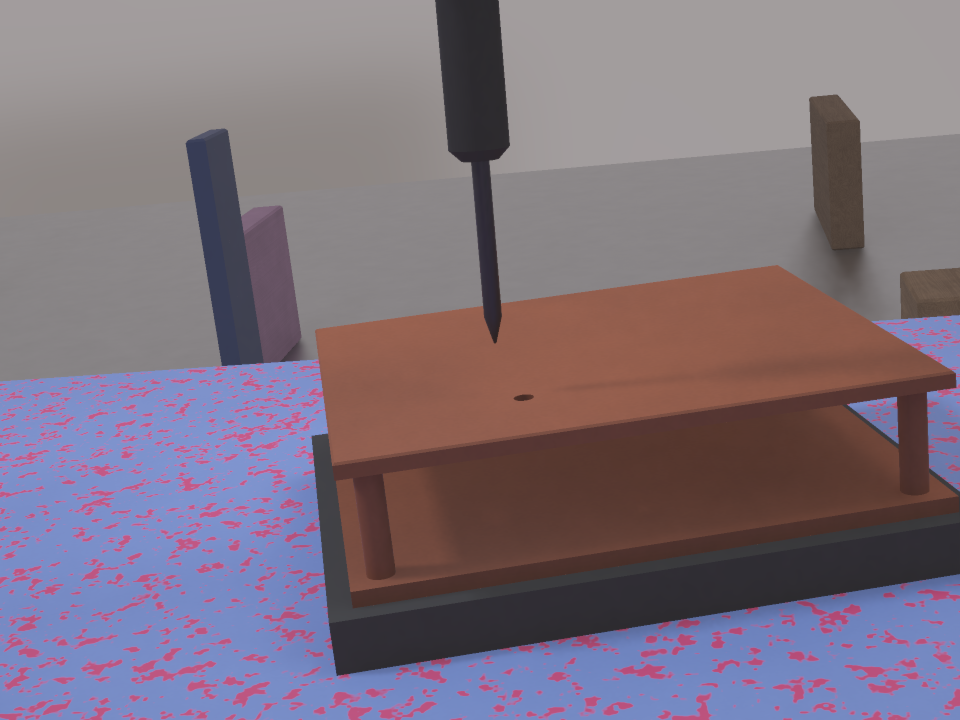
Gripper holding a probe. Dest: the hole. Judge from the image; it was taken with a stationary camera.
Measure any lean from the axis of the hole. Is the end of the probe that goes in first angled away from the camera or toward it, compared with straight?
toward
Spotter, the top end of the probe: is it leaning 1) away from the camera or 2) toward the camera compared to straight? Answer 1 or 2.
1
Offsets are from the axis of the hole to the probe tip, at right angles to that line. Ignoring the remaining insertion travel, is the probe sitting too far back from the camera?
Yes.
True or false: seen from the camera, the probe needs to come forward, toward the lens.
True
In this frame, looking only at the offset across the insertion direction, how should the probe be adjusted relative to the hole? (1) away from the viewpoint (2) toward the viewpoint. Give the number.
2
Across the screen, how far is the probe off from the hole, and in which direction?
4.0 mm to the left
